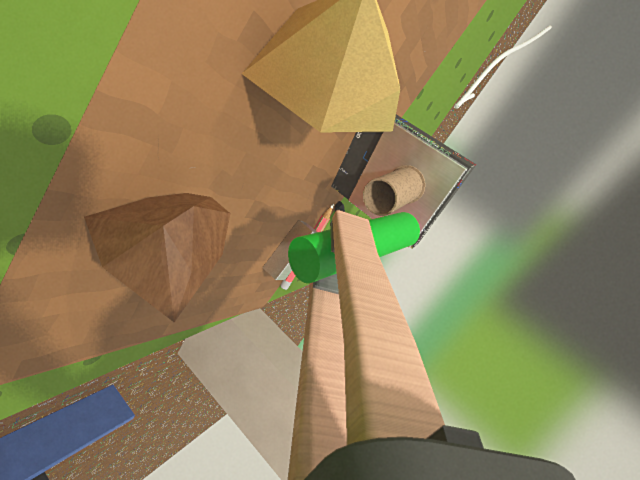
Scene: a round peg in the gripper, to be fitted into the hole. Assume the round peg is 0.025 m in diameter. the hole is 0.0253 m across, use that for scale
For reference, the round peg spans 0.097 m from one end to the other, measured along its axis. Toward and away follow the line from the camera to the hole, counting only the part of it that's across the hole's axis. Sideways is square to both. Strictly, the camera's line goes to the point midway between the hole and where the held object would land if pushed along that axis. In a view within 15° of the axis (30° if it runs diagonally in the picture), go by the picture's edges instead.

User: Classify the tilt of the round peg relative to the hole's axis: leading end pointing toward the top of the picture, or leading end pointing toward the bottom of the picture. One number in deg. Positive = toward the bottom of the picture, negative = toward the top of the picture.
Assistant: 10
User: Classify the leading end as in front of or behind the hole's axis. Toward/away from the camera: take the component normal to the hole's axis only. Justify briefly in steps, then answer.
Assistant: Leading end at [404, 229], hole at [379, 197]
Gap along the axis ≈ 2.5 mm
Pushed straight in, it lands at [405, 228]
Its miss has a component of 6.5 px toward the viewer
Scale that way ≈ 1.23 px/mm
Offset = 6.5 / 1.23 = 5.3 mm
Final answer: in front
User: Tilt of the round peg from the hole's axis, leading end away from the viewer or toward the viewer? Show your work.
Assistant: Leading end at [404, 229]
50 mm back along its center line: [359, 242]
If it were straight, that would be at [370, 253]
The difference has a component of 5.0 px away from the viewer
At about 1.33 px/mm, that's 5.0 / 1.33 = 3.8 mm
Its back end leans asin(3.8 / 50) = 4° that way, so its leading end points toward the viewer
Final answer: toward
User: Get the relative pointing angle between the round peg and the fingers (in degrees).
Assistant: 49
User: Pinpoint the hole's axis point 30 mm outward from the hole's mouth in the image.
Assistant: [358, 207]
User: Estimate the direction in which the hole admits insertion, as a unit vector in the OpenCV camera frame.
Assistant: [0.59, -0.31, 0.74]
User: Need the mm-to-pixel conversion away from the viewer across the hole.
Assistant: 1.2
